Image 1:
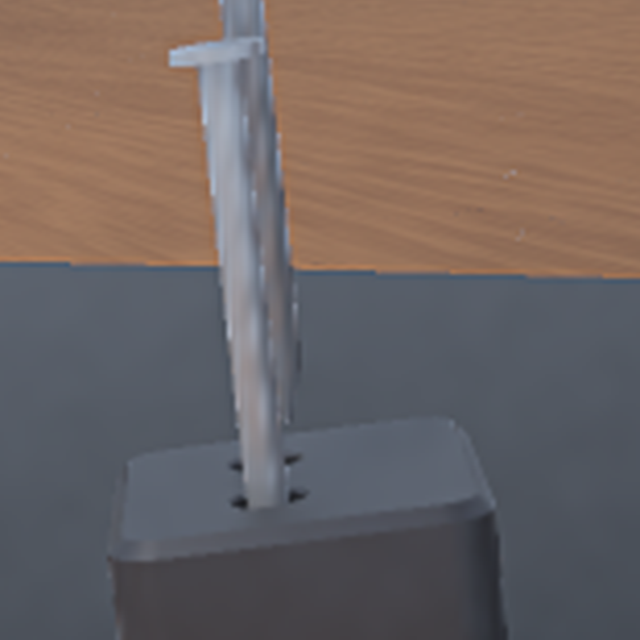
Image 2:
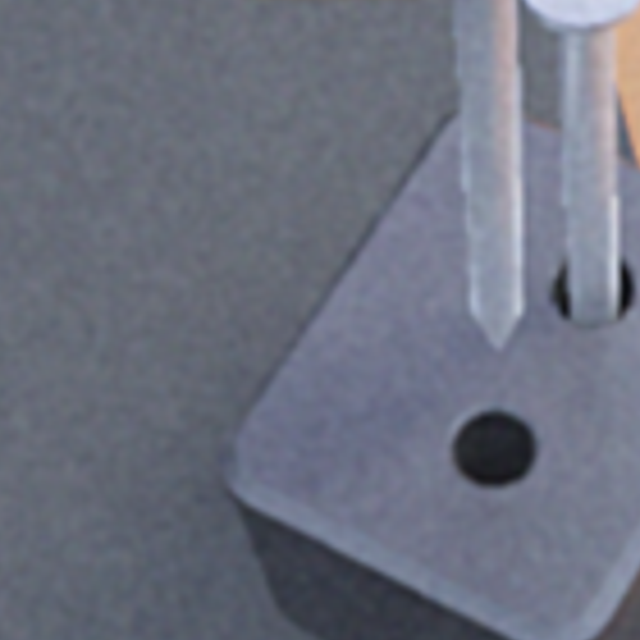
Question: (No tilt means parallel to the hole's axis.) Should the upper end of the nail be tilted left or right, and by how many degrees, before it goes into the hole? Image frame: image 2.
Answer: Left, 2 degrees

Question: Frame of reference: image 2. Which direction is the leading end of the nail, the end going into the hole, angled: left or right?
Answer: left

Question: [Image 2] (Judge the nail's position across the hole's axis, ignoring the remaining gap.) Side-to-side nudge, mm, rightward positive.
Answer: -1 mm

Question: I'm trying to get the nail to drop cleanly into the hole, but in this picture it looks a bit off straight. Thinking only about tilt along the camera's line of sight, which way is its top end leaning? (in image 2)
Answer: Away from the camera

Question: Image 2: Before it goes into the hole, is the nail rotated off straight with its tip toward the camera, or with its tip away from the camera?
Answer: It's rotated with its tip toward the camera.

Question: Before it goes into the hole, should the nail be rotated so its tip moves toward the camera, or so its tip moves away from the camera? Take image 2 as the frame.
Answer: It should be rotated so its tip moves away from the camera.

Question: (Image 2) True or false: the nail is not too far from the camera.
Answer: False

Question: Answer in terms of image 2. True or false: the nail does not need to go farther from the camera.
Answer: True

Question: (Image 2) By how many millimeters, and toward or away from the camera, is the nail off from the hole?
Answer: 6 mm away from the camera.
